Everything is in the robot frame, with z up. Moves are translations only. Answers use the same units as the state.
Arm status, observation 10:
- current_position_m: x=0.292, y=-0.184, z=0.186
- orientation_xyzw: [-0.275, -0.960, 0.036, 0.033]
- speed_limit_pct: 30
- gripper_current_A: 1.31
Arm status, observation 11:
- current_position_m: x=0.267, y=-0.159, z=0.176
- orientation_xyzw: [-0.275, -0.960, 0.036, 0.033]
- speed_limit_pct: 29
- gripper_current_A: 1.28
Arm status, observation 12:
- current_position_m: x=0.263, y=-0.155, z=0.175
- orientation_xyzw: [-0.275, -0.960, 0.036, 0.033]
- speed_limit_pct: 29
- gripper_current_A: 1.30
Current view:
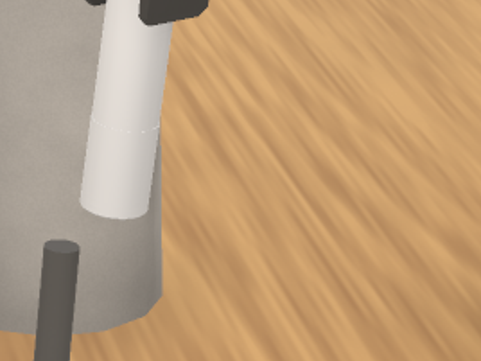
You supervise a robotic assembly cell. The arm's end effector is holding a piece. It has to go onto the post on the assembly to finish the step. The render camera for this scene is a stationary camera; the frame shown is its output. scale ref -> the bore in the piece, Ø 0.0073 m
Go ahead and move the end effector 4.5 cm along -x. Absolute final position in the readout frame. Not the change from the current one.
x=0.218, y=-0.155, z=0.175

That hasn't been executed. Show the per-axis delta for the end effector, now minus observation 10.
x=-0.029, y=0.029, z=-0.011

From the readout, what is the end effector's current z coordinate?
0.175
